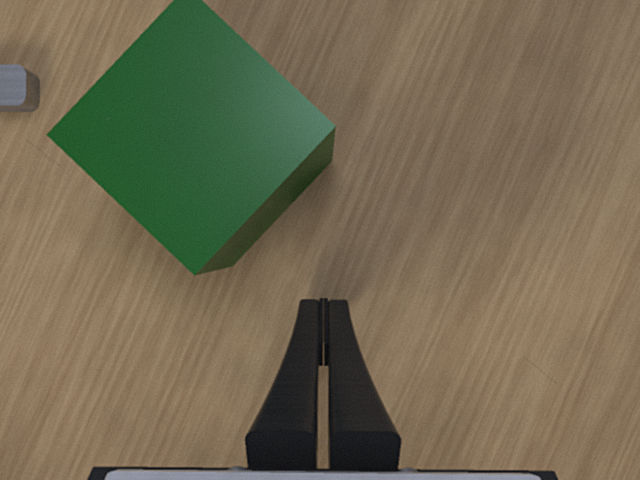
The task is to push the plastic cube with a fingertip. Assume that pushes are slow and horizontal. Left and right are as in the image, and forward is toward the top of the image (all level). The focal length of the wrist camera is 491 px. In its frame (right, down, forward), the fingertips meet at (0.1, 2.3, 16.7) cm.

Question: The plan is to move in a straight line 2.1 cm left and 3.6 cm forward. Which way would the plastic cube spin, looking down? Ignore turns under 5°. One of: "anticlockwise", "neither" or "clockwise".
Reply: neither

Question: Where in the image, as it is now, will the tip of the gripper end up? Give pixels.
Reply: (261, 201)

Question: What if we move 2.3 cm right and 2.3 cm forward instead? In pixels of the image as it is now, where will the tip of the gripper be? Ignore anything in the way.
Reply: (389, 241)

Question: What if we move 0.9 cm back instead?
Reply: (323, 334)
